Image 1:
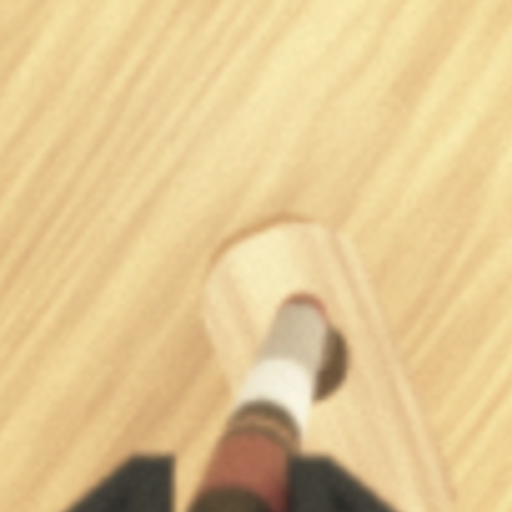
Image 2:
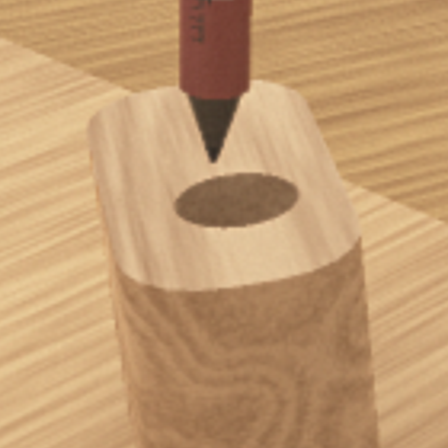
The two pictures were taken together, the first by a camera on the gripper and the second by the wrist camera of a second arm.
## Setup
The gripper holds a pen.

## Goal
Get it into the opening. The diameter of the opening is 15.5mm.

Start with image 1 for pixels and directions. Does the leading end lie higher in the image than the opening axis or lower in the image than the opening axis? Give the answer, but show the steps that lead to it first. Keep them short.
Leading end at (304, 308), opening at (304, 359)
Gap along the axis ≈ 10.3 mm
Pushed straight in, it lands at (301, 303)
Its miss has a component of 56.5 px up in the image
Scale that way ≈ 5.86 px/mm
Offset = 56.5 / 5.86 = 9.6 mm
=> Higher
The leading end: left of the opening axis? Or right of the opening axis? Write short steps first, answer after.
Leading end at (304, 308), opening at (304, 359)
Gap along the axis ≈ 10.3 mm
Pushed straight in, it lands at (301, 303)
Its miss has a component of 3.8 px left
Scale that way ≈ 5.81 px/mm
Offset = 3.8 / 5.81 = 0.7 mm
=> Left
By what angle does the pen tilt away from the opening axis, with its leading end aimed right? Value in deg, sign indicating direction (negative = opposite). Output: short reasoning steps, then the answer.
Leading end at (304, 308)
50 mm back along its center line: (287, 362)
If it were straight, that would be at (328, 343)
The difference has a component of 40.5 px left
At about 7.52 px/mm, that's 40.5 / 7.52 = 5.4 mm
Its back end leans asin(5.4 / 50) = 6° that way, so its leading end points right
=> 6
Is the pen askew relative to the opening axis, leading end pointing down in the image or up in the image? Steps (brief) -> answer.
Leading end at (304, 308)
50 mm back along its center line: (287, 362)
If it were straight, that would be at (328, 343)
The difference has a component of 19.0 px down in the image
At about 7.59 px/mm, that's 19.0 / 7.59 = 2.5 mm
Its back end leans asin(2.5 / 50) = 3° that way, so its leading end points up in the image
=> Up
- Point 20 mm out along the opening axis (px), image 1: (312, 375)
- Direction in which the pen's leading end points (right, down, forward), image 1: [0.09, -0.07, 0.99]
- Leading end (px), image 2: (213, 161)
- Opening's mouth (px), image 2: (237, 199)
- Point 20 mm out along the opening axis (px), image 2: (220, 57)
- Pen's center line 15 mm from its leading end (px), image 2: (215, 48)
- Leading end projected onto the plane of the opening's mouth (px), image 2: (222, 235)
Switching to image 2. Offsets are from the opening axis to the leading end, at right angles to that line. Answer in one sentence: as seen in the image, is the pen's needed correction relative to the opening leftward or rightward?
Its needed correction is rightward.
